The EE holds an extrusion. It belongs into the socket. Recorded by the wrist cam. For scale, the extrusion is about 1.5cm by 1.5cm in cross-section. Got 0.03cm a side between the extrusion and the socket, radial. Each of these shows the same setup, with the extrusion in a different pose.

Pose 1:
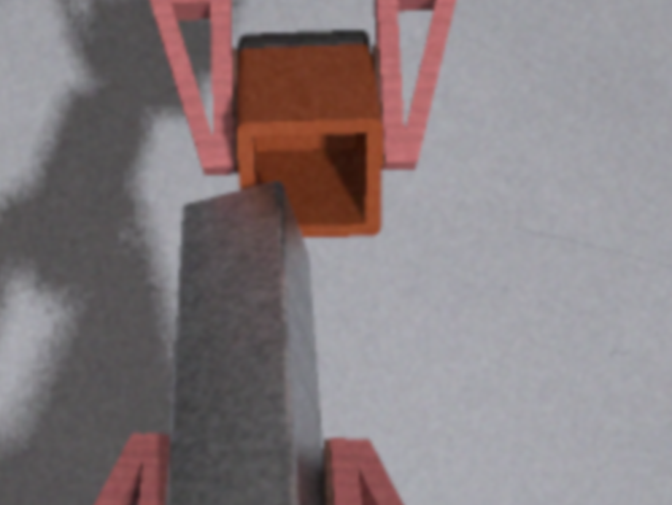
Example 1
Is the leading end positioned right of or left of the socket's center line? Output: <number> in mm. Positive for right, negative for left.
-9
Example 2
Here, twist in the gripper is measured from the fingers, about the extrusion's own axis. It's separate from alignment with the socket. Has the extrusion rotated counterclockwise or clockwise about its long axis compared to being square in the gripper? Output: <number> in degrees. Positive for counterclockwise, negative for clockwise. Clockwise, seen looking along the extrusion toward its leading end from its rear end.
17.7
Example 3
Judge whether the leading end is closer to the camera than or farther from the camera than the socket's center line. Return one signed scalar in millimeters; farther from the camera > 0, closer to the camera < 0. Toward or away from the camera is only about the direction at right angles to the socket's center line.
8

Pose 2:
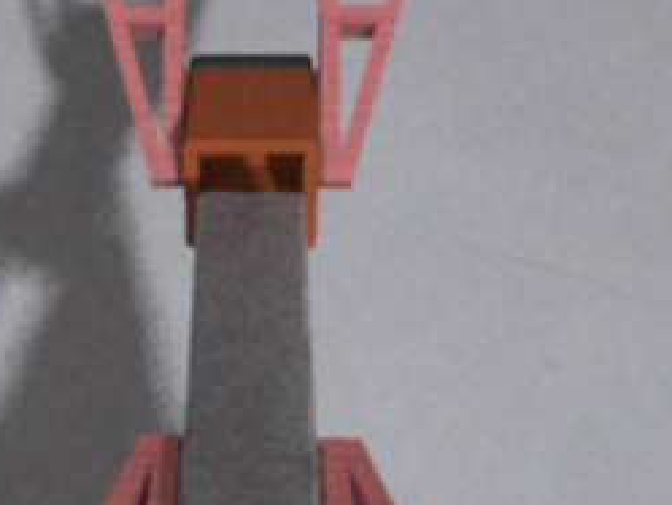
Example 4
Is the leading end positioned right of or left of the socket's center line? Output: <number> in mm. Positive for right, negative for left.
0
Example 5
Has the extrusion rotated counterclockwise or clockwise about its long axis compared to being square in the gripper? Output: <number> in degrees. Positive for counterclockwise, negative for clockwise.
0.0
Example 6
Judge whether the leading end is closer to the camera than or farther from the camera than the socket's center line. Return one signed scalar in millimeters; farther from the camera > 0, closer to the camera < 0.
0

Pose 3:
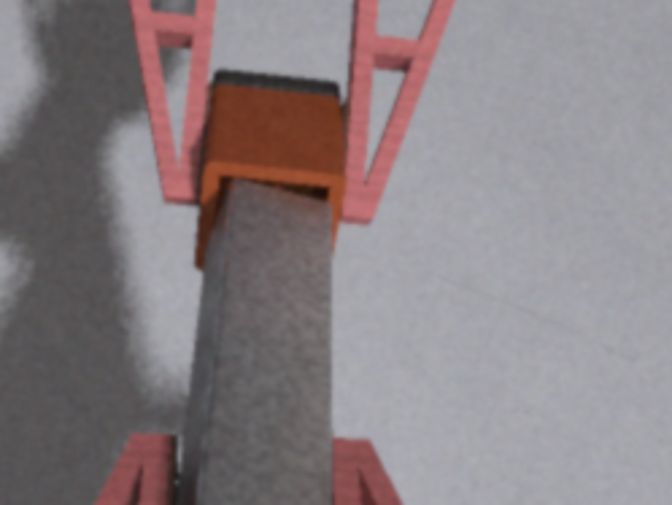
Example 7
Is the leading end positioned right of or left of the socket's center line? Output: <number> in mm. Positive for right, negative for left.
0
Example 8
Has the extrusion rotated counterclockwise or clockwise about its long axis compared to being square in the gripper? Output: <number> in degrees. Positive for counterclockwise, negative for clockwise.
-16.1
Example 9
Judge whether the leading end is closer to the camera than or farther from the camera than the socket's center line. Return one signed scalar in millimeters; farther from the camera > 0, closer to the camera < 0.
0
